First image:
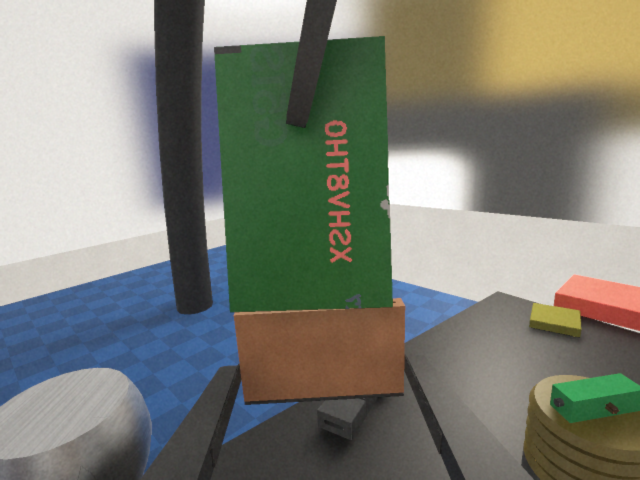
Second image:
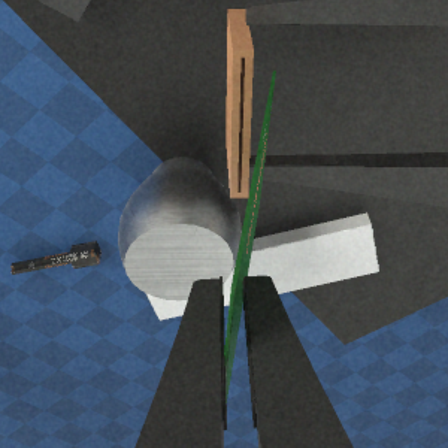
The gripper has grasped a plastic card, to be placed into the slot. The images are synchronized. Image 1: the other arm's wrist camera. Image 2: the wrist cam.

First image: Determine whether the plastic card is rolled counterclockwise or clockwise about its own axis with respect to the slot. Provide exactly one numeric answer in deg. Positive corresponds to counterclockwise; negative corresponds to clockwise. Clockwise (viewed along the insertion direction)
-3

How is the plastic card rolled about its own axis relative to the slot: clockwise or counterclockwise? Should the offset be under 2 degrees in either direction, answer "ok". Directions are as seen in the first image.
Clockwise

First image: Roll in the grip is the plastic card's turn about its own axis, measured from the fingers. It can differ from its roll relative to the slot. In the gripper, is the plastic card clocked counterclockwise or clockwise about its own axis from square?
Clockwise

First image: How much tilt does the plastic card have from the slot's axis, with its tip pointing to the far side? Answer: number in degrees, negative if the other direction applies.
-12

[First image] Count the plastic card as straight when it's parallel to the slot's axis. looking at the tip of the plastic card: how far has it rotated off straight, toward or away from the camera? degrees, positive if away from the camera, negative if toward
-12°

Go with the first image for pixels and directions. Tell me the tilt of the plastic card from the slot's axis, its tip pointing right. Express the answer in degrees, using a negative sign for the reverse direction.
-1

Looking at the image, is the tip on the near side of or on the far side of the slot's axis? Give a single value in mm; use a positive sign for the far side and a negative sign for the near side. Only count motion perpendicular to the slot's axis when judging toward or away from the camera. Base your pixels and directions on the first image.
-8.2

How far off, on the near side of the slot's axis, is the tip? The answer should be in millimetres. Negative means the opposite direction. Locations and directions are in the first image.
8.2
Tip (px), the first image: (310, 309)
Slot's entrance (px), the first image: (319, 306)
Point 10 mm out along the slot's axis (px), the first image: (318, 280)
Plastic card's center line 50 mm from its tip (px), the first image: (303, 157)
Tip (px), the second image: (266, 141)
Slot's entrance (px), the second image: (241, 129)
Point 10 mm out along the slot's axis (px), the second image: (243, 147)
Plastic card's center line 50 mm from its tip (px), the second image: (246, 250)
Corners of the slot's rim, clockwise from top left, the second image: (241, 60), (244, 60), (241, 189), (237, 190)
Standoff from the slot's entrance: 3.0 mm
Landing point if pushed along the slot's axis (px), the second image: (265, 136)
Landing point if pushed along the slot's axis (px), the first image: (311, 317)

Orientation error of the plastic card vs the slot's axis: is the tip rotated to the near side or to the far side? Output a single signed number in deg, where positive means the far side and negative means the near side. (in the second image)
2

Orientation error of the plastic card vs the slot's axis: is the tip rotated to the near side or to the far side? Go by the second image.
Far side
